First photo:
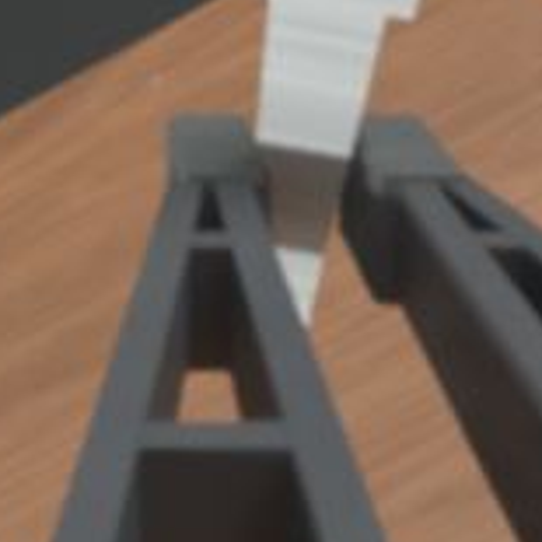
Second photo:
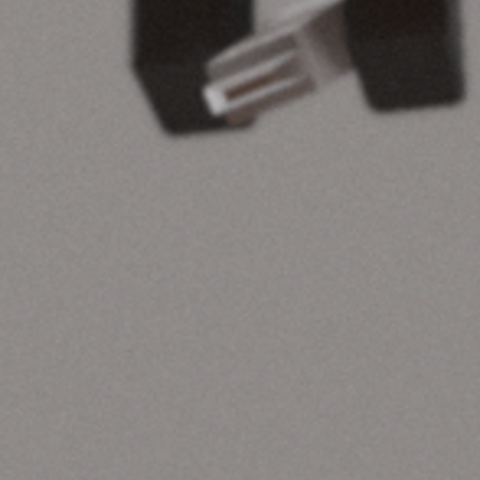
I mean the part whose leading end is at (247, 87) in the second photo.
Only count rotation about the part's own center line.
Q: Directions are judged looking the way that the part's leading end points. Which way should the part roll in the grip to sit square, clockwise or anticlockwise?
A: anticlockwise

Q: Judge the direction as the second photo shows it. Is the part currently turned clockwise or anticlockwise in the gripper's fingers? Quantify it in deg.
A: 15.6 deg anticlockwise

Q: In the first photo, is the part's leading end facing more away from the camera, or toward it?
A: away
